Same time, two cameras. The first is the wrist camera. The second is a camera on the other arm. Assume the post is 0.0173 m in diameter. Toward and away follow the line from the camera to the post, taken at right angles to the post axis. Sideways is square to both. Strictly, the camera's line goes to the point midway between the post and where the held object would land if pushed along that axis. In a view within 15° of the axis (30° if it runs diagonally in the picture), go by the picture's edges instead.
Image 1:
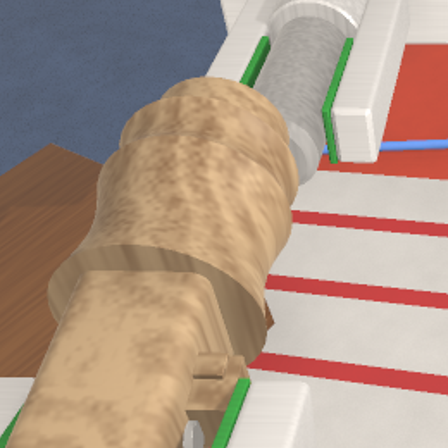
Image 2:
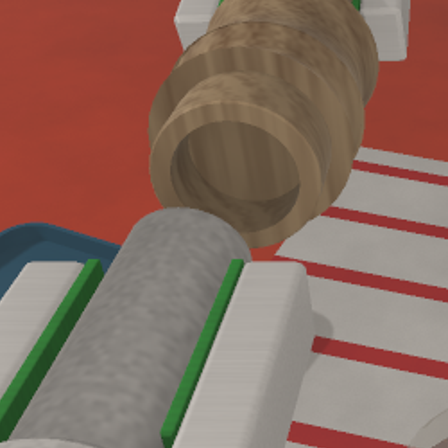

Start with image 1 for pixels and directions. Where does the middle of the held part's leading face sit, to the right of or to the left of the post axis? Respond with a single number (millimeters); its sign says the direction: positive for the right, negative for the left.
-9.9
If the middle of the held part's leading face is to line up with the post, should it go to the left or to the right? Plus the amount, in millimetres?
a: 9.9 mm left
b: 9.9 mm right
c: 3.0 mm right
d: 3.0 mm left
b
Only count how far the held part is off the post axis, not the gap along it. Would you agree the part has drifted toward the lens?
Yes
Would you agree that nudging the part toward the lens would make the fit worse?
Yes
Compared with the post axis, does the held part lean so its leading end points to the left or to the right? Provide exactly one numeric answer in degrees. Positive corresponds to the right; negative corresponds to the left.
-4
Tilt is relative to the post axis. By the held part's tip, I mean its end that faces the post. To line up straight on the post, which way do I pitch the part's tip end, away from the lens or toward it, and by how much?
Away from the lens, 3°
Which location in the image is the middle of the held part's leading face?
(223, 130)
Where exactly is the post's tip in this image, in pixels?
(271, 159)
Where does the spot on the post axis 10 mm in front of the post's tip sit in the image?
(259, 191)
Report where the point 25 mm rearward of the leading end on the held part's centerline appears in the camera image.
(191, 226)
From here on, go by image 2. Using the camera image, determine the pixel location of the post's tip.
(194, 249)
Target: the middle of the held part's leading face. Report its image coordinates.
(235, 178)
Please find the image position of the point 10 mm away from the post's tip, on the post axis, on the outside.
(214, 208)
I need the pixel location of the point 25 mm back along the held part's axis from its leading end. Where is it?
(271, 104)
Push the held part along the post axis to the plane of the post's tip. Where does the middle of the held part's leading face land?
(227, 195)
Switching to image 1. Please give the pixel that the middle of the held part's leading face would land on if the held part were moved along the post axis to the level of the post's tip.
(229, 117)
